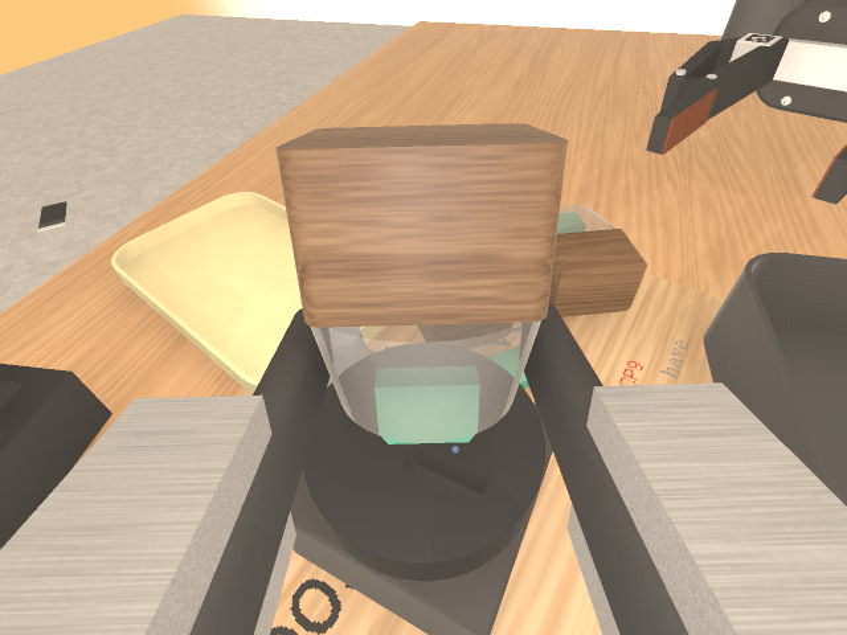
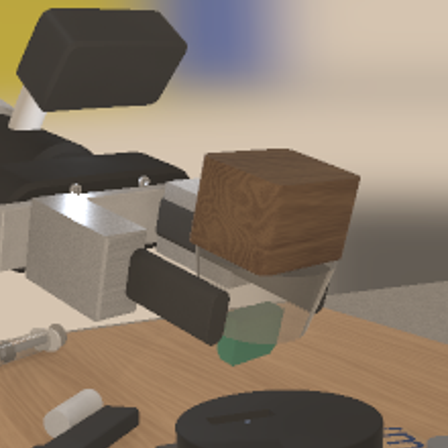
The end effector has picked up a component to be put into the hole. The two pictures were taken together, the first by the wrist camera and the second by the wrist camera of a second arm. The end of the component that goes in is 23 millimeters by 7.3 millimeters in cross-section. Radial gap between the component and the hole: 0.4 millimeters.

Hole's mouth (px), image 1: (445, 470)
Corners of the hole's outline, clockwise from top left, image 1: (414, 441), (490, 475), (479, 502), (400, 464)
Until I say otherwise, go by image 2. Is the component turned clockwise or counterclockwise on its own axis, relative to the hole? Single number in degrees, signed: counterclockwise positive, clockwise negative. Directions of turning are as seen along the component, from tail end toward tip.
29
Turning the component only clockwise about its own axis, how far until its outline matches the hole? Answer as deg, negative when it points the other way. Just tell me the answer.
29
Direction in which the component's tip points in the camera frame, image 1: [0.02, 0.88, 0.47]
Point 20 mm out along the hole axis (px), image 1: (445, 432)
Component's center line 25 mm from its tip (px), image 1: (426, 346)
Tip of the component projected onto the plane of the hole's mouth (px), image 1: (430, 472)
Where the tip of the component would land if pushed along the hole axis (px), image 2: (247, 413)
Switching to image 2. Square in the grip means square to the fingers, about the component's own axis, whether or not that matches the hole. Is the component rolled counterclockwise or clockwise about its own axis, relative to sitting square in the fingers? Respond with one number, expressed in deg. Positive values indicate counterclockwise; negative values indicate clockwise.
0
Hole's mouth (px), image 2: (240, 416)
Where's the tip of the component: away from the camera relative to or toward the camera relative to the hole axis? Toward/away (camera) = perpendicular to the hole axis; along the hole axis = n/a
Away
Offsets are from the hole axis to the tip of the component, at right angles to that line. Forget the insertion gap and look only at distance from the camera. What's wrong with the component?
Too far from the camera.
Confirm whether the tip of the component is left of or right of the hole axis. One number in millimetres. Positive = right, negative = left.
2.3
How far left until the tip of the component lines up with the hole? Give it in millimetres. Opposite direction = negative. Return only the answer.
2.3
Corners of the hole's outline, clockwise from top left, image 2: (204, 418), (268, 408), (277, 415), (211, 425)
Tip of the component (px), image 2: (245, 356)
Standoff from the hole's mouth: 20.6 mm
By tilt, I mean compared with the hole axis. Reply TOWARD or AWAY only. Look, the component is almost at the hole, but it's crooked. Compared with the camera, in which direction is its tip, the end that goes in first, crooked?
AWAY
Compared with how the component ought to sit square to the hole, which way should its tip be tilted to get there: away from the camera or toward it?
Toward it
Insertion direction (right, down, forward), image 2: [0.03, 0.96, 0.28]
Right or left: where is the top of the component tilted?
right
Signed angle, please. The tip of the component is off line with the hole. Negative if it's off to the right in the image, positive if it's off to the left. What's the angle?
12°
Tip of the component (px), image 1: (428, 434)
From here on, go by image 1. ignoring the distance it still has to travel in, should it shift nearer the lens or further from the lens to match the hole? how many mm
further from the lens, 0.7 mm
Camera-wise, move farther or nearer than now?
Farther
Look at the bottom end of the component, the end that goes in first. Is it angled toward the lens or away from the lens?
toward
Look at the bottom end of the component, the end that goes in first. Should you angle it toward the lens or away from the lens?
away
